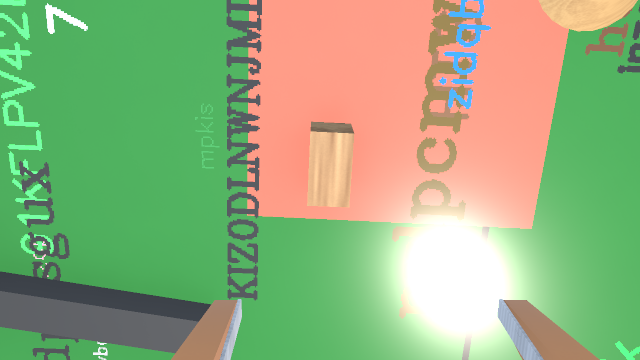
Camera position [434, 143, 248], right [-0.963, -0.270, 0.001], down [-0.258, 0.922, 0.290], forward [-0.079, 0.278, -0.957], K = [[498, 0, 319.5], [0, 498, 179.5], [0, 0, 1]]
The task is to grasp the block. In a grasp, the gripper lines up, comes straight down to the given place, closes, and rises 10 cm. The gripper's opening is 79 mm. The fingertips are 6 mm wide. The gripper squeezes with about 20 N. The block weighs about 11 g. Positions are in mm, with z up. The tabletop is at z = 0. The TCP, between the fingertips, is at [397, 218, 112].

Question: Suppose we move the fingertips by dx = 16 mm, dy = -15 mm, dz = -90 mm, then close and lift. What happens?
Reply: It's held firmly, and lifts cleanly.
